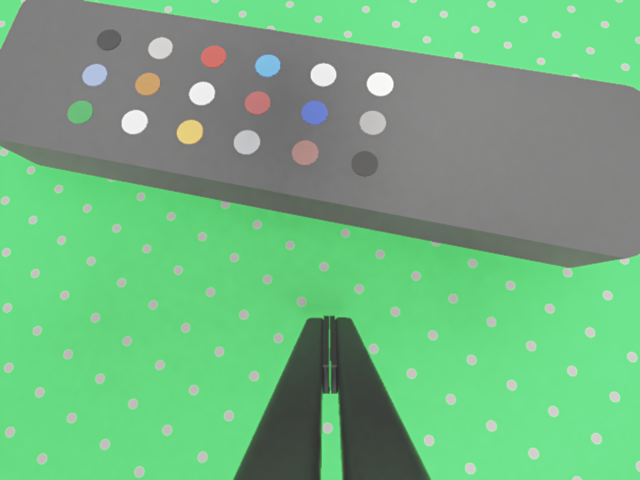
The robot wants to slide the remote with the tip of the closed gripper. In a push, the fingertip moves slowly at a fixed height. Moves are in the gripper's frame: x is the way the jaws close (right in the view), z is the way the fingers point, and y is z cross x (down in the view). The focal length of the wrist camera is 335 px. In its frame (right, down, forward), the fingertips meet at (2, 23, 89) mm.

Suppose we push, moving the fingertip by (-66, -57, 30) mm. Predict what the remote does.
It slides, and turns clockwise by about 10° (seen from above).

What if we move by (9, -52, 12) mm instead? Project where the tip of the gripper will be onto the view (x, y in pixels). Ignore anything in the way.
(360, 122)

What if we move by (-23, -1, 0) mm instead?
(244, 323)
